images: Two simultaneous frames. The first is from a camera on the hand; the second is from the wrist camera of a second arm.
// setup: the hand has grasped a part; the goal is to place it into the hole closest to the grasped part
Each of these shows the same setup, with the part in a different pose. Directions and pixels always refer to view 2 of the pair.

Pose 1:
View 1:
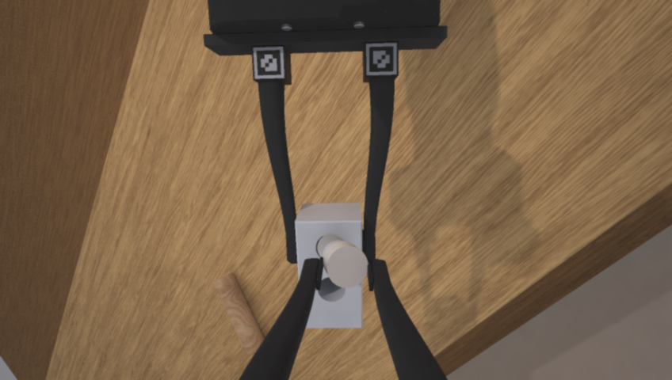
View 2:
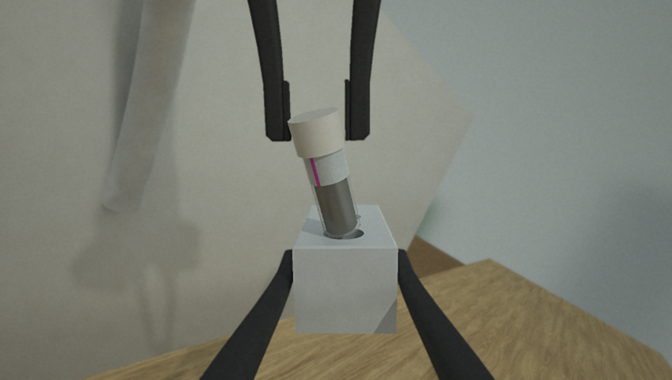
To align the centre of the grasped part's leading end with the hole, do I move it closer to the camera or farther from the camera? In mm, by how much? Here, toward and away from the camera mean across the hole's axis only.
farther, 1.6 mm

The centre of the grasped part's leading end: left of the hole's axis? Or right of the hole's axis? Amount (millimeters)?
left, 0.3 mm

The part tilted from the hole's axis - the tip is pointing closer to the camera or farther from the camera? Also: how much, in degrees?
farther, 14°

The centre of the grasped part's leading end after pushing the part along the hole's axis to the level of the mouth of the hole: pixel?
(342, 234)

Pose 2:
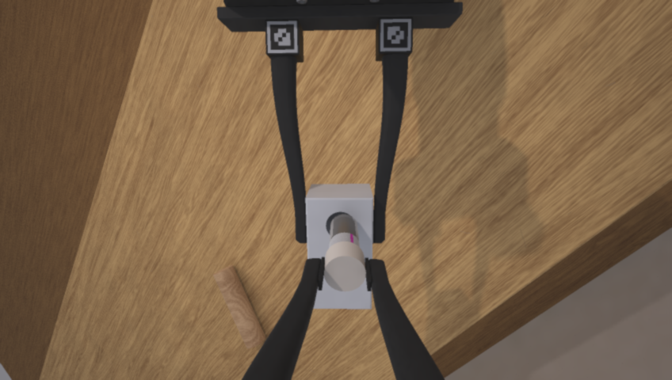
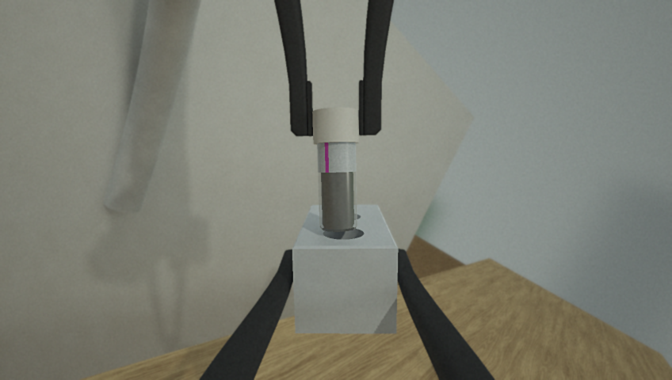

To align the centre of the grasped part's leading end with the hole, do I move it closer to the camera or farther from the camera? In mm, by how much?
farther, 0.8 mm

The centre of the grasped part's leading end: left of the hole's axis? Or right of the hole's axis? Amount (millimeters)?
left, 1.9 mm

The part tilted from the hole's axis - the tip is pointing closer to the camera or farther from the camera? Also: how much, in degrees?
closer, 6°

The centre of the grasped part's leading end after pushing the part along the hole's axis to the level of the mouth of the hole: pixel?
(338, 233)
